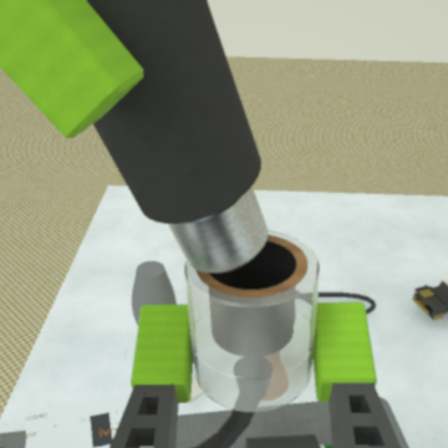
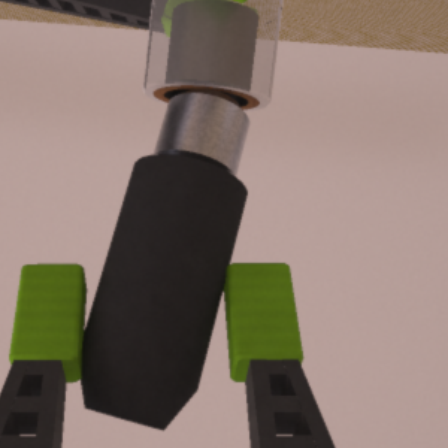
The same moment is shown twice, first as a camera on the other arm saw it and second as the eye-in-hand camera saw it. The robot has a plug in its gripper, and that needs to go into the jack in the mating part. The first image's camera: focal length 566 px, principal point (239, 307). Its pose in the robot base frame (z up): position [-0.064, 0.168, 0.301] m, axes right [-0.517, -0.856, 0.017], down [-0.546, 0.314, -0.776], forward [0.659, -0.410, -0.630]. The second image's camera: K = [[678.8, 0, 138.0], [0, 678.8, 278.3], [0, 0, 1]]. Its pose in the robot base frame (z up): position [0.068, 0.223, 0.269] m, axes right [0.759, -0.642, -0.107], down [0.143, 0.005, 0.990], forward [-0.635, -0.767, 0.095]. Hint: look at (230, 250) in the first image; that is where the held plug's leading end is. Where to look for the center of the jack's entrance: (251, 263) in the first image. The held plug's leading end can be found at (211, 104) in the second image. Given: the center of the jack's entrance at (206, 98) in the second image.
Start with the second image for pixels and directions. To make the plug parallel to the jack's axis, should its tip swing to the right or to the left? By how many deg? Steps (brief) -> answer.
Tip at (211, 104)
50 mm back along its center line: (129, 400)
If it were straight, that would be at (177, 402)
The difference has a component of 45.1 px to the left
At about 6.29 px/mm, that's 45.1 / 6.29 = 7.2 mm
Its back end leans asin(7.2 / 50) = 8° that way, so its tip points to the right
So: Left, 8°
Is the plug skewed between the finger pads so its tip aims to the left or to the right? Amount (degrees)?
Right, 15°
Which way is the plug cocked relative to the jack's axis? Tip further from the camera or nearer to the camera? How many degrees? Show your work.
If it were straight, the plug would be seen about 78° from end-on
It's seen about 62° from end-on
Its back end leans 78 - 62 = 16° nearer to the camera, so its tip points further from the camera
So: Further, 16°
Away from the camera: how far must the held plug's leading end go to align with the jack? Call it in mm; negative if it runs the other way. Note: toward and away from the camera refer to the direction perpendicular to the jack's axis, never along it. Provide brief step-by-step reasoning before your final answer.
The second image: tip at (211, 104), jack at (206, 98)
The first image: tip at (230, 250), jack at (251, 263)
Let g be the gap along the axis, d the offset away from the second image's camera, and s the offset to the right in the second image
s ≈ 1.0 mm
In the second image it looks 0.8 mm out along the axis: 0.98 g + 0.21 d = 0.8
In the first image it looks -3.4 mm across the axis (right is positive): 1.0 d + 0.07 s = -3.4
Solving: g = 1.6 mm, d = -3.5 mm
So: +3.5
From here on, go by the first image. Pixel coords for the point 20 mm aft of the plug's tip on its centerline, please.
(183, 144)
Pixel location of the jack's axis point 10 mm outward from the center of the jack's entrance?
(250, 208)
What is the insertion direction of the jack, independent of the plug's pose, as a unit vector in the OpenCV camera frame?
[0.02, 0.78, 0.63]
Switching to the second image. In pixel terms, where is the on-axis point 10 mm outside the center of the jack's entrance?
(199, 157)
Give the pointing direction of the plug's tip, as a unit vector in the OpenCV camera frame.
[0.27, -0.94, 0.21]
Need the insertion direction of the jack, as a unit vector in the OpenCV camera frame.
[0.11, -0.99, -0.05]
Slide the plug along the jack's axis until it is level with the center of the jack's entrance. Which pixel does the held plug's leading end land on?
(212, 94)
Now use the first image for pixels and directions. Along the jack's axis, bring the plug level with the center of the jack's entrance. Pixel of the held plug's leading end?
(230, 259)
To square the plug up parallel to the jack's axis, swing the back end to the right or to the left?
Right
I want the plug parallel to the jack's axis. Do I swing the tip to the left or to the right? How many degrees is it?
Left, 17°
